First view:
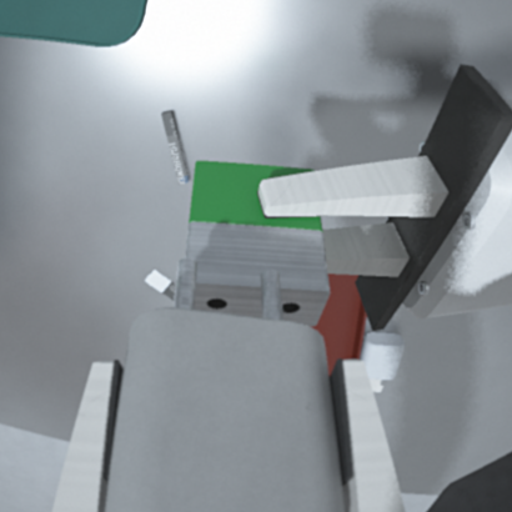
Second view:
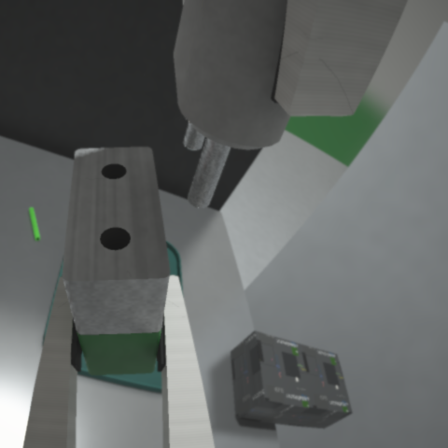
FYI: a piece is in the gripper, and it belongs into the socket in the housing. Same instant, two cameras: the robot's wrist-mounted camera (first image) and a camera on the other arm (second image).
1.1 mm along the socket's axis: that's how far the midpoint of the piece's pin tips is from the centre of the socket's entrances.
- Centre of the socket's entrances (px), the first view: (253, 306)
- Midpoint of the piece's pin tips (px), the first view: (229, 268)
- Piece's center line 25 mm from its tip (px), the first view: (228, 361)
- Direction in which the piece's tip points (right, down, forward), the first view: [0.00, -0.74, 0.67]
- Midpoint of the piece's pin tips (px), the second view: (194, 171)
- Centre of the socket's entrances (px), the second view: (114, 201)
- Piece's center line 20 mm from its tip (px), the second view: (220, 86)
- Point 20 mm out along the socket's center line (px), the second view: (110, 110)
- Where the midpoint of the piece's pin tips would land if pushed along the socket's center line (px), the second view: (194, 175)
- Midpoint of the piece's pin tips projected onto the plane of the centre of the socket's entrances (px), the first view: (229, 264)

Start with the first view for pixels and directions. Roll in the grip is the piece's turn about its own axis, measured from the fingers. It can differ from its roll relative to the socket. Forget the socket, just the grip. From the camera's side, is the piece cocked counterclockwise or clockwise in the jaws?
clockwise

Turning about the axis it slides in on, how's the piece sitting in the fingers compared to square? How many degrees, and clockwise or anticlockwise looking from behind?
12 degrees clockwise

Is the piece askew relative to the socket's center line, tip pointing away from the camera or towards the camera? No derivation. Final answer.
Away

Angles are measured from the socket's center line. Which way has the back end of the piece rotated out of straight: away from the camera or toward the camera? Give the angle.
Toward the camera, 8°

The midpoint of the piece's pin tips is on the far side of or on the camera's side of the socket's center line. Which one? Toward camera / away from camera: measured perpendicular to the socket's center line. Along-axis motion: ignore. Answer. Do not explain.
Camera's side

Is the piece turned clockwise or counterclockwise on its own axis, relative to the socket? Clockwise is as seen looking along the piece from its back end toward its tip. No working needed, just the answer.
Clockwise

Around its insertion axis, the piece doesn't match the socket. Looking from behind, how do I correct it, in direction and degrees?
Counter-clockwise by 7°

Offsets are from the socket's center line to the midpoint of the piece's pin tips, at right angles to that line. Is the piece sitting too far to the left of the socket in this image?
Yes

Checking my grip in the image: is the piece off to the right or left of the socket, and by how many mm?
Left, 6.0 mm

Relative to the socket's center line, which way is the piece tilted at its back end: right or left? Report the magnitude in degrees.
1° right

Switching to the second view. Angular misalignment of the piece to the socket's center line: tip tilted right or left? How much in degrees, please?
8° left
